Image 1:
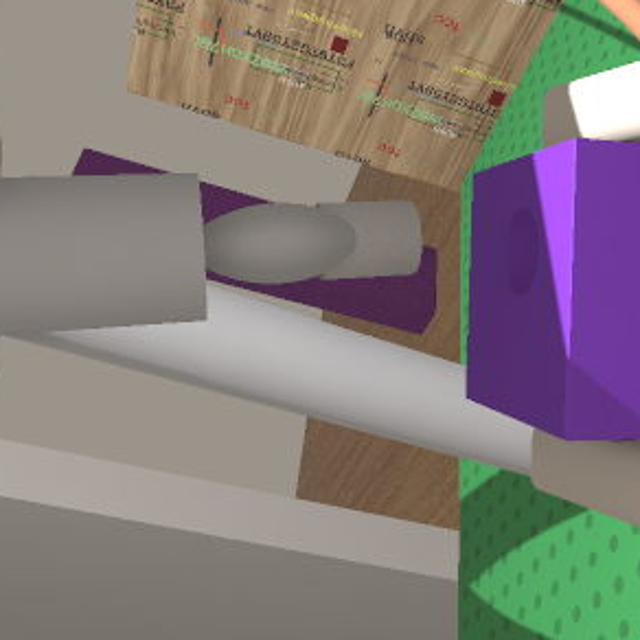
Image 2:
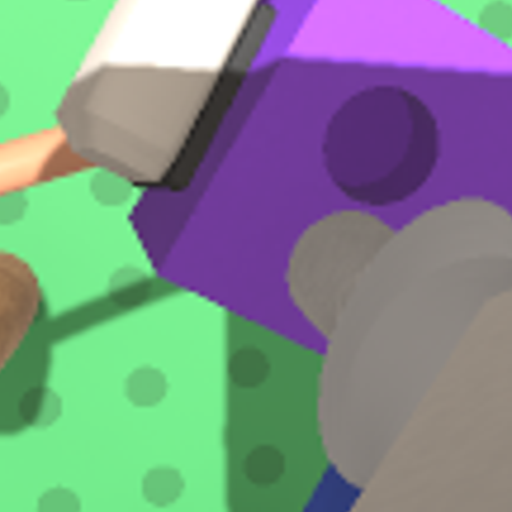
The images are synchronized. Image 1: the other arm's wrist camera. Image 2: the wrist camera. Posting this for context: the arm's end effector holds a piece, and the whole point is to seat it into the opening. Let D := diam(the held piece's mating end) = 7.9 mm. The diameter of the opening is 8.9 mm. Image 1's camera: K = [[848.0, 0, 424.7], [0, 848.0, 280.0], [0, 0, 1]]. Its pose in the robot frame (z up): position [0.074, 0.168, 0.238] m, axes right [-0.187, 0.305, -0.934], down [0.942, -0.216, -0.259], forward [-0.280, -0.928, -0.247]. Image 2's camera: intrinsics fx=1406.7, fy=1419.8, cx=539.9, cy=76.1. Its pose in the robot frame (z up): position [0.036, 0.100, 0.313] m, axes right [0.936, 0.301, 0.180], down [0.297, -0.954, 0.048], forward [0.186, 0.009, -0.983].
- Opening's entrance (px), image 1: (520, 251)
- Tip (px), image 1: (411, 237)
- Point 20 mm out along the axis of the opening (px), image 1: (322, 242)
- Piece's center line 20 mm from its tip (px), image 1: (219, 246)
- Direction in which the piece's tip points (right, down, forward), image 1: [0.96, -0.06, 0.28]
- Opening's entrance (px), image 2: (382, 146)
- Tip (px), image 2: (342, 266)
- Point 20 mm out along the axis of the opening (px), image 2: (472, 206)
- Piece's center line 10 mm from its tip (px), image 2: (396, 316)
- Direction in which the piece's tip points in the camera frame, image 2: [-0.45, -0.18, 0.87]
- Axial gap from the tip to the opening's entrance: 9.2 mm
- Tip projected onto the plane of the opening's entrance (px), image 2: (311, 233)
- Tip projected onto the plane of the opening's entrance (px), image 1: (492, 241)
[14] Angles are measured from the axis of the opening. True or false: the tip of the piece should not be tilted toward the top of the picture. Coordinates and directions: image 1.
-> True
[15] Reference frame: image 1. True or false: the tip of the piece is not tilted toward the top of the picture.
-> False
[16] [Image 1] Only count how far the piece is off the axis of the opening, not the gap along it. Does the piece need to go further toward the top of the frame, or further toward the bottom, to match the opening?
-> Further toward the bottom
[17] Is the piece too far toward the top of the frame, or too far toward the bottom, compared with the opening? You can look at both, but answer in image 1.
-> Too far toward the top
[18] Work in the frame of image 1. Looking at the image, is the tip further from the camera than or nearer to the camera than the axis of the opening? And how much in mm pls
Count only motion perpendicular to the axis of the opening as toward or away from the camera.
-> Further, 8.1 mm
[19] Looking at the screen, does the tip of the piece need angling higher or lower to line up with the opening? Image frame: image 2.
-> Lower
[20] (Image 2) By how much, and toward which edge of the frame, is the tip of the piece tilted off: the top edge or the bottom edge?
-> 3° toward the top edge
